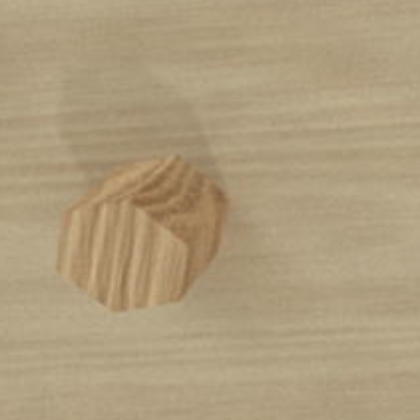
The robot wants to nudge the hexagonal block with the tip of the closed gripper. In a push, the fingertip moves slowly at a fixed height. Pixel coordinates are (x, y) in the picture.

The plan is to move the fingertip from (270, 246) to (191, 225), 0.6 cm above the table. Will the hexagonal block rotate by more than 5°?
No
